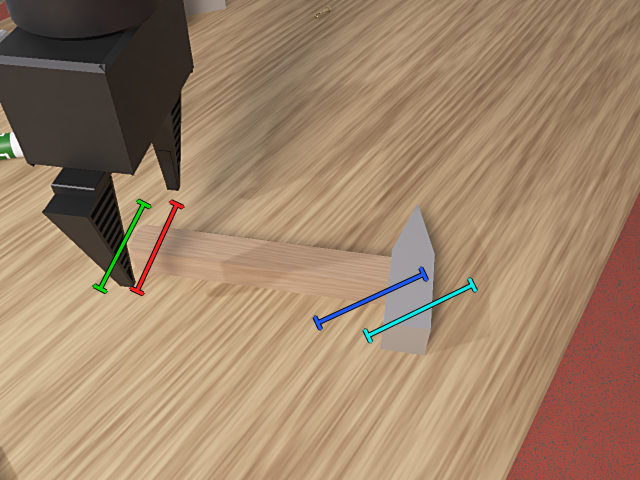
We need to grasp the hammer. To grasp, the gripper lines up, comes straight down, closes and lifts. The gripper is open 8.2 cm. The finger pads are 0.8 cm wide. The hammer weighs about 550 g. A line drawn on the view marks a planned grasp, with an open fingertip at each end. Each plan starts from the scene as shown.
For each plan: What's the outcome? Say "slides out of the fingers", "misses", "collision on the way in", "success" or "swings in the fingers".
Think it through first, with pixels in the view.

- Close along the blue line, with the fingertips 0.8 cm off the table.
Open fingertips: [317, 322] and [423, 274]
Way in: a finger hits the hammer at [424, 250].
Answer: collision on the way in

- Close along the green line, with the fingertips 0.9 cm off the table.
Open fingertips: [100, 288] and [143, 203]
Way in: clear.
Between the pads: nothing. They close 0.7 cm to the side of it.
Answer: misses
